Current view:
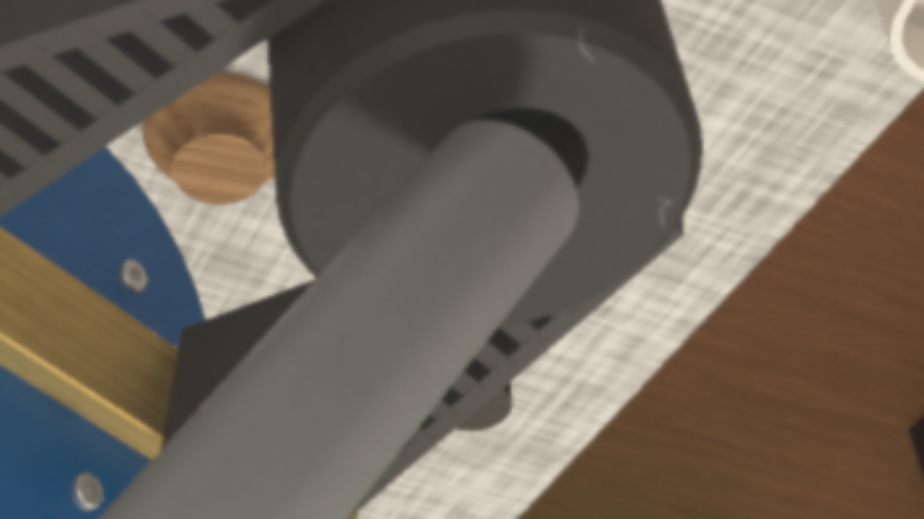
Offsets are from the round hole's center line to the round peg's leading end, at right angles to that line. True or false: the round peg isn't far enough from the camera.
True
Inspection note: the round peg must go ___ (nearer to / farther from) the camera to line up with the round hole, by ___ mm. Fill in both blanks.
Farther from, 4 mm
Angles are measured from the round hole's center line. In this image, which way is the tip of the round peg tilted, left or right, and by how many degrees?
Right, 33 degrees
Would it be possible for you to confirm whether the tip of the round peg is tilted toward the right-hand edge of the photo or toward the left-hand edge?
It is tilted toward the right-hand edge.
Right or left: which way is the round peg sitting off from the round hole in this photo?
left
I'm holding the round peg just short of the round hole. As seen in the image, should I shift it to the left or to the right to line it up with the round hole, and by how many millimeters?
To the right, 1 mm
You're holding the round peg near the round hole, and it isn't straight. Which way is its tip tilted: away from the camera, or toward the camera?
away
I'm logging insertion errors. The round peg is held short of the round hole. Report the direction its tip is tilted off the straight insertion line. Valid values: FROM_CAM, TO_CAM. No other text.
FROM_CAM
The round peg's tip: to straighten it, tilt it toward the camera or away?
Toward, by 11°.
